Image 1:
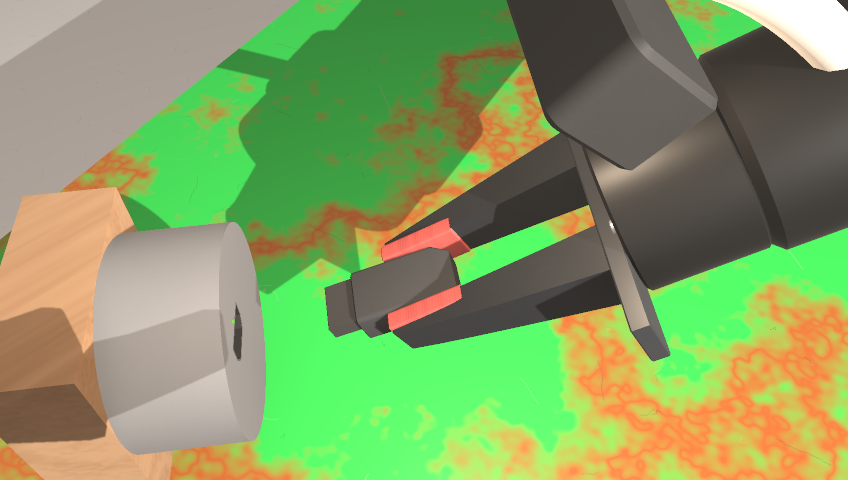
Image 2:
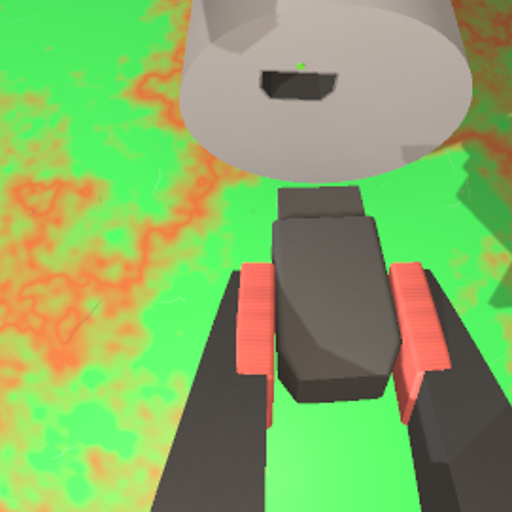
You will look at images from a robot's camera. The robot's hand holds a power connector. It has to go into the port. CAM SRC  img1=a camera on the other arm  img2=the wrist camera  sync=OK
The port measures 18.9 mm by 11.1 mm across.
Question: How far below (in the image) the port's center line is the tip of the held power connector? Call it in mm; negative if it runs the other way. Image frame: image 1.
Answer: -3.2

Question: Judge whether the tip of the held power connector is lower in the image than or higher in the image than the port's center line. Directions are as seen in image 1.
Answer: Higher

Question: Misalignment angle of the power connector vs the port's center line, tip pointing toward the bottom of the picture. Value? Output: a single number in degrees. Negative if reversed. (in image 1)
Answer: +11

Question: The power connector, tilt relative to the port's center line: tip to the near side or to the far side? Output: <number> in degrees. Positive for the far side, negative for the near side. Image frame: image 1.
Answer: +14

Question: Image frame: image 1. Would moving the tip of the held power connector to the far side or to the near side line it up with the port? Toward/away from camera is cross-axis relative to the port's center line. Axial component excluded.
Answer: Near side

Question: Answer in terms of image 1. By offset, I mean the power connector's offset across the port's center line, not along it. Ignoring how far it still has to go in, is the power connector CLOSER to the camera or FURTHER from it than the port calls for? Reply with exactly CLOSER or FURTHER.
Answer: FURTHER
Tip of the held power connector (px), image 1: (332, 315)
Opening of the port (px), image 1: (238, 334)
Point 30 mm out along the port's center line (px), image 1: (322, 325)
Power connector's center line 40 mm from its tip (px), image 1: (435, 281)
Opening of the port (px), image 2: (297, 86)
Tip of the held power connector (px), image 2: (317, 202)
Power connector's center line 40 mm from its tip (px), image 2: (337, 353)
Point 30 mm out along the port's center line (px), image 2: (299, 187)
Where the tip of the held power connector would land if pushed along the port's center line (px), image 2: (312, 87)
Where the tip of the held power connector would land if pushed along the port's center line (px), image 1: (238, 325)

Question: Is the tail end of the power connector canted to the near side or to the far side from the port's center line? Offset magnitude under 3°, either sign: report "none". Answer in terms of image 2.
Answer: Near side
